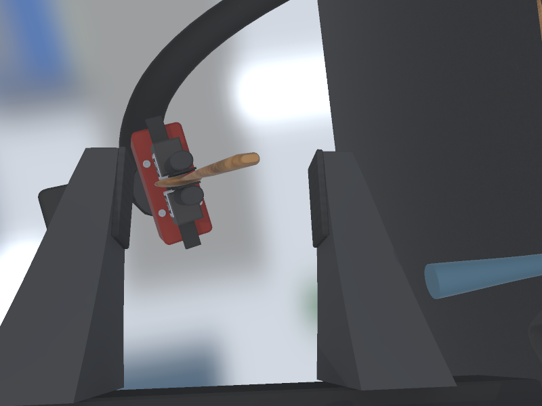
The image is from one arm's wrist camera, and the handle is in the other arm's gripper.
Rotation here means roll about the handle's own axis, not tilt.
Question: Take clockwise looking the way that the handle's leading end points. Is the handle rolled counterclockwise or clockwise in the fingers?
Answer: Counterclockwise
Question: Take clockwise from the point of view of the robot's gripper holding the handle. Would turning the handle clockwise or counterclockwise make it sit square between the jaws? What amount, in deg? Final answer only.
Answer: 8 deg clockwise
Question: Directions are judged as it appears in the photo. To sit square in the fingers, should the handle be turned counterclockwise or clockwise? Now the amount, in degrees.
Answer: 8 deg counterclockwise
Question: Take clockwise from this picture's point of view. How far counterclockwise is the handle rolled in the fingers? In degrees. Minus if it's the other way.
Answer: -8
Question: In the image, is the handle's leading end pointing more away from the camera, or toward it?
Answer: Toward
